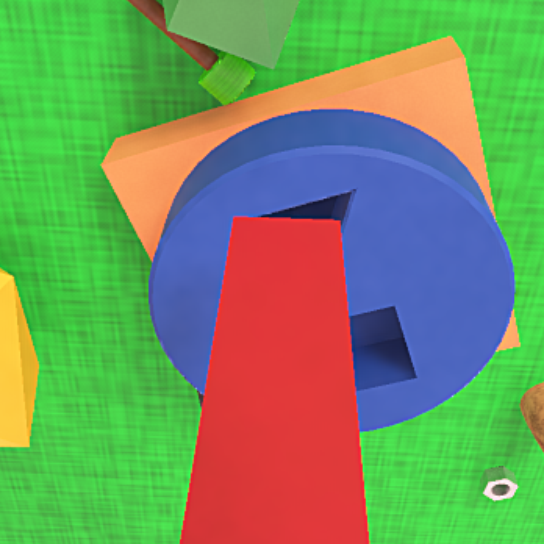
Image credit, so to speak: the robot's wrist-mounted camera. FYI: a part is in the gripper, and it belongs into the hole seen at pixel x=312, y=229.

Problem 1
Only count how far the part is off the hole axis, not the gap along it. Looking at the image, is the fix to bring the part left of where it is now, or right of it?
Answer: The fix is to bring it right.
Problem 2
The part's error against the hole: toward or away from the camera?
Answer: Toward
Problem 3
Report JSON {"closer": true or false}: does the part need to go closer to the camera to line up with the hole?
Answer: {"closer": false}
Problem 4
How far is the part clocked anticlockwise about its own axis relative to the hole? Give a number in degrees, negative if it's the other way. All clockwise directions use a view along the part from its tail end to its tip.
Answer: -19.9
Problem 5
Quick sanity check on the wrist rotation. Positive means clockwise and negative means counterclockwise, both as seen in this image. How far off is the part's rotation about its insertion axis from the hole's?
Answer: 19.9°
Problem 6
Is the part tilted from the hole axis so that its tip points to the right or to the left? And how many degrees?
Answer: 0.0°
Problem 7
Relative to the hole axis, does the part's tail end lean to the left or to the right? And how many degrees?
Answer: 0.0°
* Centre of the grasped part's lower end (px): [285, 243]
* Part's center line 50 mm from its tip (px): [280, 393]
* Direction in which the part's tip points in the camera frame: [0.02, -0.53, 0.85]
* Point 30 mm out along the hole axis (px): [313, 285]
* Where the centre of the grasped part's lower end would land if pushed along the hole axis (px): [288, 163]
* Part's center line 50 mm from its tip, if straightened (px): [280, 393]
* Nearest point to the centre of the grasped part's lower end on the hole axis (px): [314, 318]
